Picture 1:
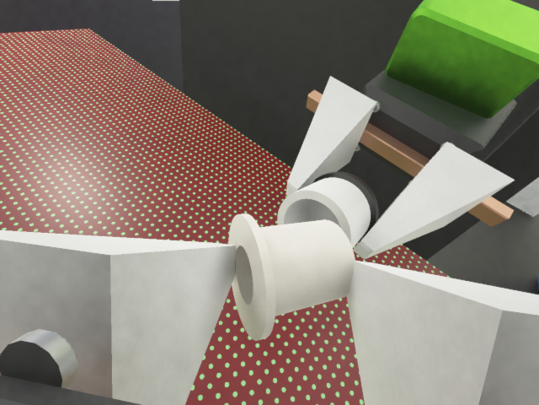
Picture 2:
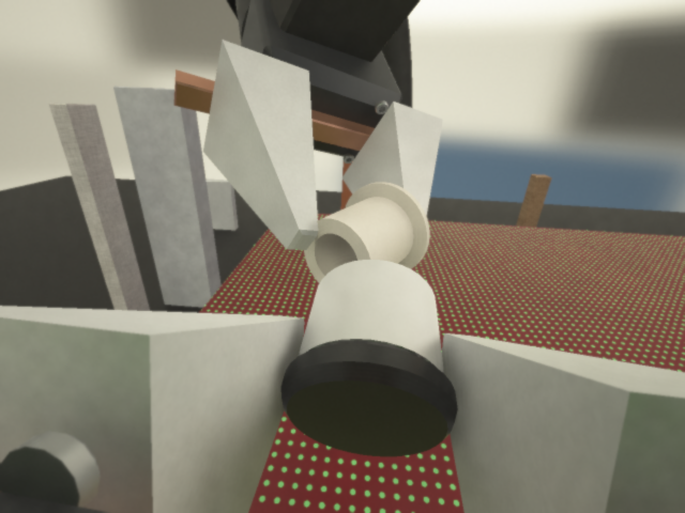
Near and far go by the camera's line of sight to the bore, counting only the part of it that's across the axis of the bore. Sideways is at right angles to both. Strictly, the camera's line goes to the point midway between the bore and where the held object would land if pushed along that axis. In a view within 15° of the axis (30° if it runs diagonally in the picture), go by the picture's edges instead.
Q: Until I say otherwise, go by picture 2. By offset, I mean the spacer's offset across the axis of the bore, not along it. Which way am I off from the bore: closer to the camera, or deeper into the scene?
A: Closer to the camera.

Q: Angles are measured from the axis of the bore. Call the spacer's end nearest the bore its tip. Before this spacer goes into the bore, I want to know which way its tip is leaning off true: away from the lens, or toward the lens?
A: Toward the lens

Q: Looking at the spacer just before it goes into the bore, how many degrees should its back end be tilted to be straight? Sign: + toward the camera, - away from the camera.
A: +7.8°

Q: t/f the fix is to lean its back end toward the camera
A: true

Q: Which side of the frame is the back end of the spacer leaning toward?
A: Right

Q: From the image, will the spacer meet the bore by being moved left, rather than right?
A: No

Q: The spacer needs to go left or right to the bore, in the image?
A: Right
